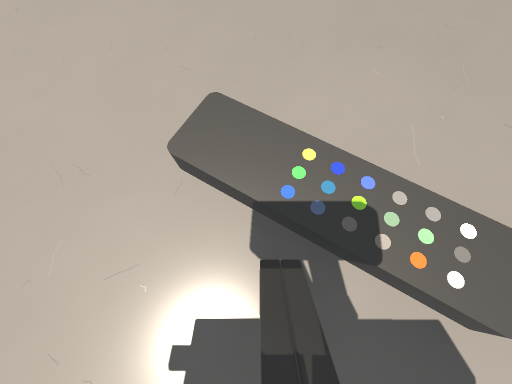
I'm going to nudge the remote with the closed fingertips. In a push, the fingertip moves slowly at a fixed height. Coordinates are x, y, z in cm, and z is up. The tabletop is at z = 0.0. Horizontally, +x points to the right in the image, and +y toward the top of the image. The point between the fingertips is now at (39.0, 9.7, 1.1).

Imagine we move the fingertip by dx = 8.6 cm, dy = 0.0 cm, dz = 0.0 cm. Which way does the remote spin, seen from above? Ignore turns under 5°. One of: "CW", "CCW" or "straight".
CCW

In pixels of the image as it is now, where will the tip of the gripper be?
(468, 276)
